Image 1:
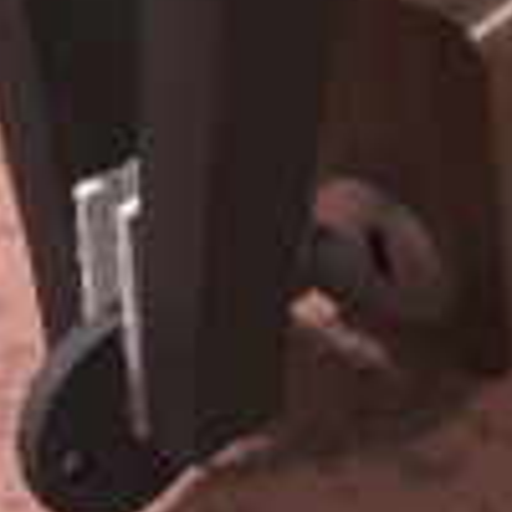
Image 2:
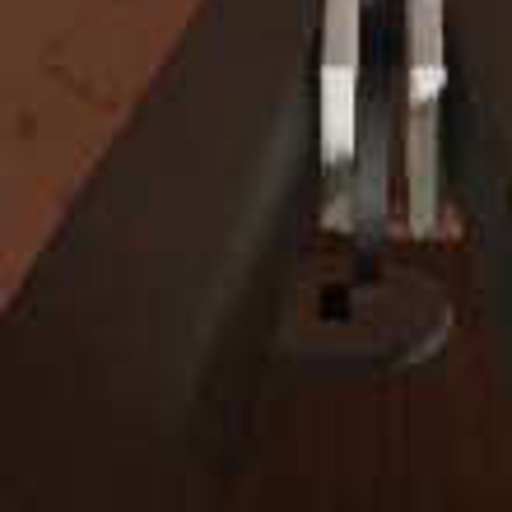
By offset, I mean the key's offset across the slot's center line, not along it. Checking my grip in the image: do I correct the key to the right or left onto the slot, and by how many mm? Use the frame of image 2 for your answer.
Left, 2.7 mm

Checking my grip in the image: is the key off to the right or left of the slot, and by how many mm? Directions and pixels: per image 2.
Right, 2.7 mm

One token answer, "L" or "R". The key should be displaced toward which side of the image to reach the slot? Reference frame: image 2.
L

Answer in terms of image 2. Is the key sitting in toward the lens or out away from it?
in

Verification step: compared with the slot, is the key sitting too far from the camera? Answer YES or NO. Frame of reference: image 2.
NO

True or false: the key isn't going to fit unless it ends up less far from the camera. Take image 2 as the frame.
False

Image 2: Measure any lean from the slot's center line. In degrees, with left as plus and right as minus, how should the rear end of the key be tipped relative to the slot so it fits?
+2.9°

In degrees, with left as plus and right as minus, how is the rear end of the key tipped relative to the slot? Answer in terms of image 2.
-2.9°
